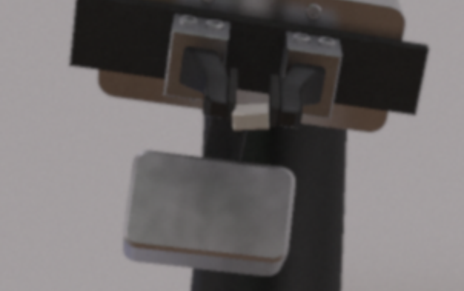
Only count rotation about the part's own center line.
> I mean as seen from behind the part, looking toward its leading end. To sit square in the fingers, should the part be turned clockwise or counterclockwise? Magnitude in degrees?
Counterclockwise, 11°
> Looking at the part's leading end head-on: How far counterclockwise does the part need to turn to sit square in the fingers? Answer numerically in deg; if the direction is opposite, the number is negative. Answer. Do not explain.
-11
